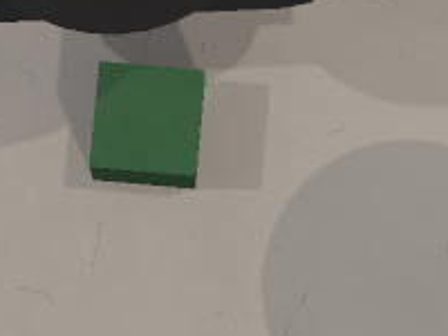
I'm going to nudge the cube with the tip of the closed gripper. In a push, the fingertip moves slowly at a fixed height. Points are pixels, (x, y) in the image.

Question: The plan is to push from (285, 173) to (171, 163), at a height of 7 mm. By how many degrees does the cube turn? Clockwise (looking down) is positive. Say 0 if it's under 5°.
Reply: 17
